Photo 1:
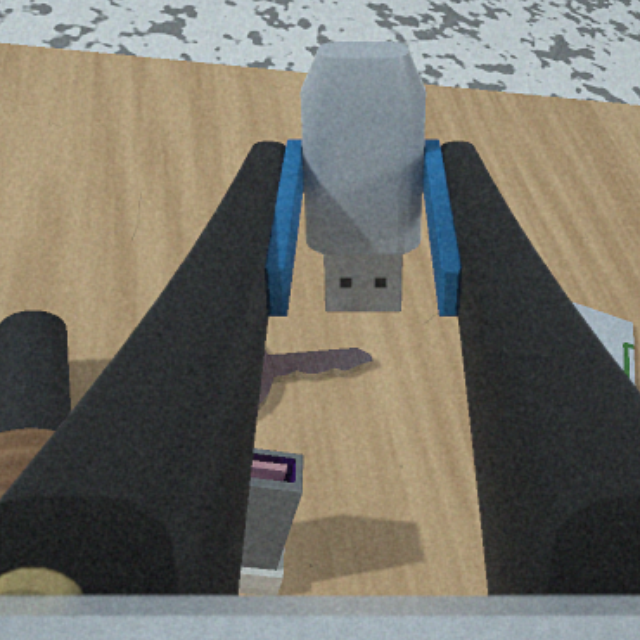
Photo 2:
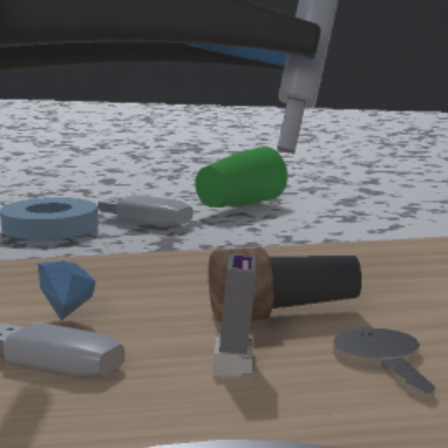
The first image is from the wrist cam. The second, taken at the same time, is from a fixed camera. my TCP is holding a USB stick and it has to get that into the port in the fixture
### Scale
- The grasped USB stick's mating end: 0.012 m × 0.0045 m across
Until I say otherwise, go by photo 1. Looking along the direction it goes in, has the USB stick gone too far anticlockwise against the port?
No

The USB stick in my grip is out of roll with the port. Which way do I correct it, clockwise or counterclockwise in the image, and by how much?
Counterclockwise, by 3°.

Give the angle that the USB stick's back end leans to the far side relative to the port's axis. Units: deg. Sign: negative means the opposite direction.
3

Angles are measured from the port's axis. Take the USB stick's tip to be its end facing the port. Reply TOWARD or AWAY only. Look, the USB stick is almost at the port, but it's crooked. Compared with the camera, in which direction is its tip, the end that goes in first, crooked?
TOWARD

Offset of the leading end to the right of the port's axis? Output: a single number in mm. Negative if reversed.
8

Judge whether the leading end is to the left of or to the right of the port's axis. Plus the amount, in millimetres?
Right, 8 mm

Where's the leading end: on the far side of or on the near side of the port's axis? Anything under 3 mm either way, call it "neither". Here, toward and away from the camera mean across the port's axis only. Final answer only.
Far side

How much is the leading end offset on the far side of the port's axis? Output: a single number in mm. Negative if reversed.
10

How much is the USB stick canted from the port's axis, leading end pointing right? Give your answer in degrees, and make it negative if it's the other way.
15

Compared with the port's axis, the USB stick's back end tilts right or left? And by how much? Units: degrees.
Left, 15 deg
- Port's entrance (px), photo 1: [259, 466]
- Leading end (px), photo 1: [363, 304]
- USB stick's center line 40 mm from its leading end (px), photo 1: [363, 67]
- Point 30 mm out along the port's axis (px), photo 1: [295, 341]
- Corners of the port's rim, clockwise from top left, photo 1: [224, 449], [296, 458], [295, 483], [221, 474]
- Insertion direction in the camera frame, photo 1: [-0.24, 0.81, 0.53]
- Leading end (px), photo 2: [286, 150]
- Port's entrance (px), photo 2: [242, 262]
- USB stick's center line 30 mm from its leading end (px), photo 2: [312, 27]
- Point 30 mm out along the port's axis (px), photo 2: [254, 150]
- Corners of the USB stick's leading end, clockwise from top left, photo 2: [277, 146], [295, 150], [294, 154], [277, 150]
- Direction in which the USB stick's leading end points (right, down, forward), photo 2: [-0.21, 0.97, 0.15]
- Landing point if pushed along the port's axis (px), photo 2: [271, 276]
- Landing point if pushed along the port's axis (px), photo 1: [318, 436]

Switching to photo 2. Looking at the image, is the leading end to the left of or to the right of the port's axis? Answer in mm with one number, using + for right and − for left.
8

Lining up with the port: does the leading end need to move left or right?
Left
